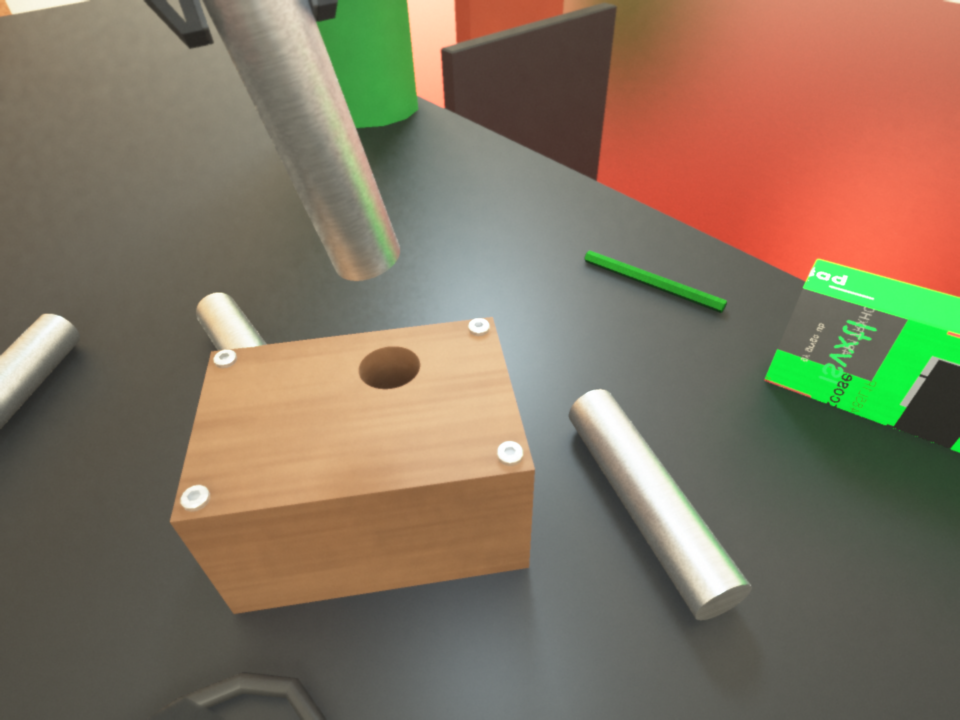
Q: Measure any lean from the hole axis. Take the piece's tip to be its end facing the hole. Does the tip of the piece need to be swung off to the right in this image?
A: No.

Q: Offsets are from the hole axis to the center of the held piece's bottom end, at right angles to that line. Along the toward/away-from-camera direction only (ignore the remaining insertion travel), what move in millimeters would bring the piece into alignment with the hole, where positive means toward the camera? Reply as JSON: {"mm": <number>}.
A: {"mm": 2}

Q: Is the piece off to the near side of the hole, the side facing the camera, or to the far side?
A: far

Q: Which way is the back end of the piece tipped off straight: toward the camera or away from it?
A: The back end is tipped toward the camera.

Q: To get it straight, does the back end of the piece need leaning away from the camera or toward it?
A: Away from the camera

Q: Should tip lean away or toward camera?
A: toward
